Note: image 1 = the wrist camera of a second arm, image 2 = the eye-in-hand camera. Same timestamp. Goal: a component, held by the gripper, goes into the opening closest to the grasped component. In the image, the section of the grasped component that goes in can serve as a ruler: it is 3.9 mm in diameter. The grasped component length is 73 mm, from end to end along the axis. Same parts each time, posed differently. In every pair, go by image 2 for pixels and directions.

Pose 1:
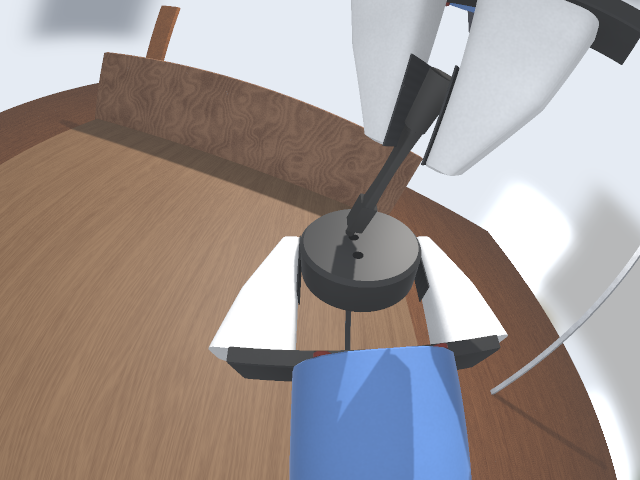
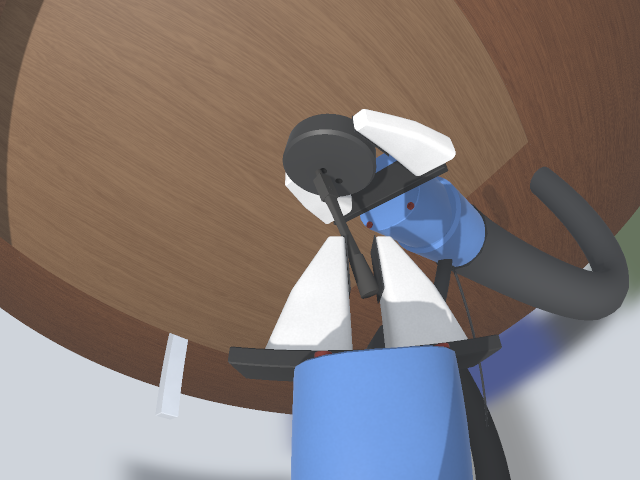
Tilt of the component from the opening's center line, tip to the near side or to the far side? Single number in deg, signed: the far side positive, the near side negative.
3

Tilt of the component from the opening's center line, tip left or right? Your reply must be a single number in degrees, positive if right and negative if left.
-24

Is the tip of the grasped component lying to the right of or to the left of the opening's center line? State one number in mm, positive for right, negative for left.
-3
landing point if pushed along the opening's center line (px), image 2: (318, 170)
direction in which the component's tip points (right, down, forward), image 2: [-0.31, -0.82, 0.48]

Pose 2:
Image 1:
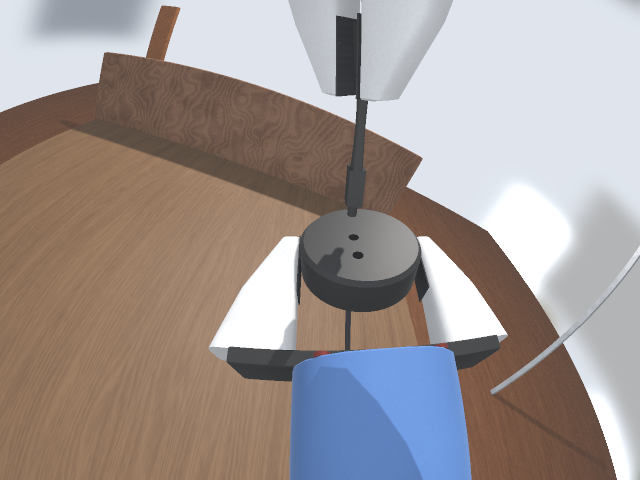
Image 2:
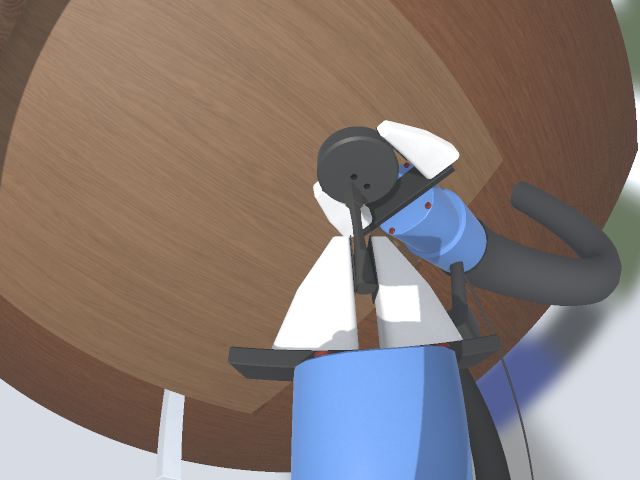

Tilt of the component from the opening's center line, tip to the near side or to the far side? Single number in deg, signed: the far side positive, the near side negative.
3

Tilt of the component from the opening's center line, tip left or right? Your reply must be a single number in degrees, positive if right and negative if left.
0

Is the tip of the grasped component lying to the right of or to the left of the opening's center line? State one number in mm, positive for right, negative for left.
-2
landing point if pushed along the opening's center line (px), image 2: (349, 175)
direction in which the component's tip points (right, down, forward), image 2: [0.01, -0.71, 0.71]

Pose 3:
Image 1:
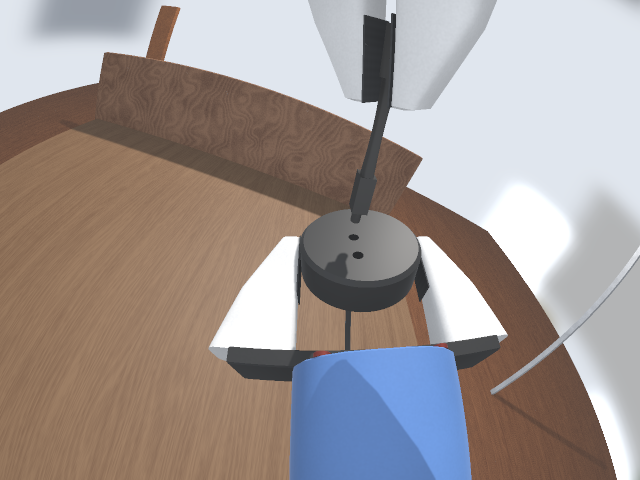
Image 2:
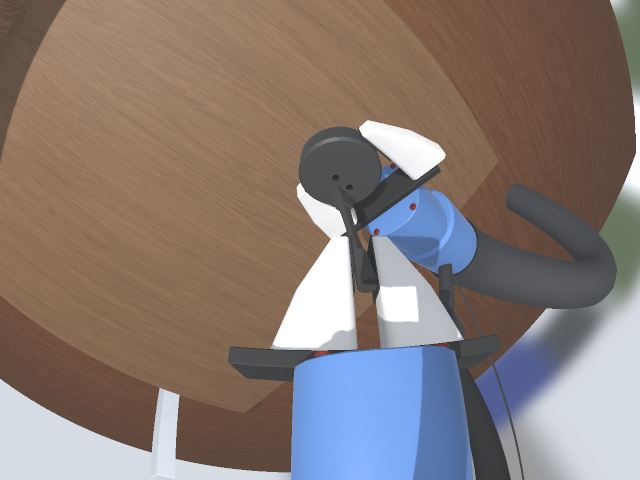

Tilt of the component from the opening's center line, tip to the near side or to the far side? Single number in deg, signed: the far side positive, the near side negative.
5

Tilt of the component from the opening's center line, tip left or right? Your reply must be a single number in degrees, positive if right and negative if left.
-7

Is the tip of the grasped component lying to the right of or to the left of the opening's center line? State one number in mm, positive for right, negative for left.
1
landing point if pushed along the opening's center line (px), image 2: (337, 179)
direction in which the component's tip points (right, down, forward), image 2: [-0.11, -0.67, 0.73]

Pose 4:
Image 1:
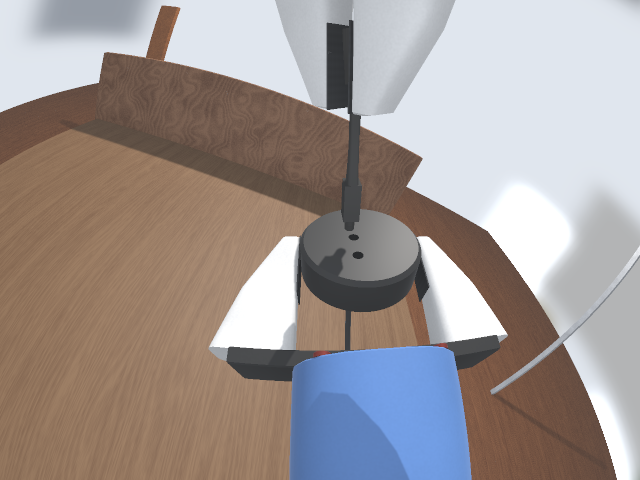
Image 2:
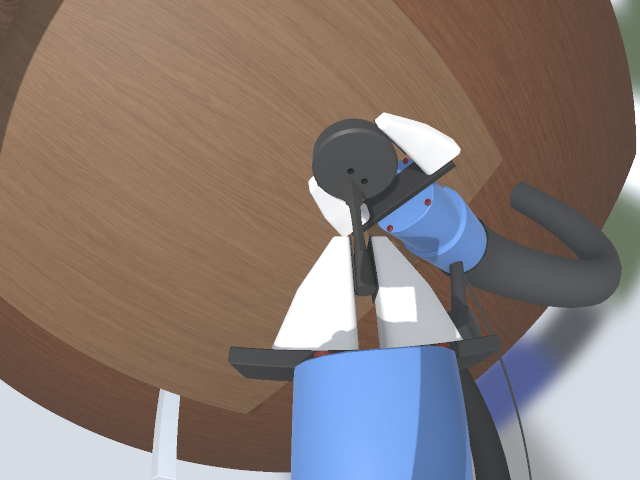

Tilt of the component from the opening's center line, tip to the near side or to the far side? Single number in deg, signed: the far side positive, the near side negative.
0

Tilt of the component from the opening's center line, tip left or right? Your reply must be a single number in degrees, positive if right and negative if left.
0

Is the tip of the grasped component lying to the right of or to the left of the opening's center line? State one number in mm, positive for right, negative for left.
-1
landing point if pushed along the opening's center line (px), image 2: (350, 175)
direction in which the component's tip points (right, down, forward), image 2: [0.00, -0.75, 0.67]
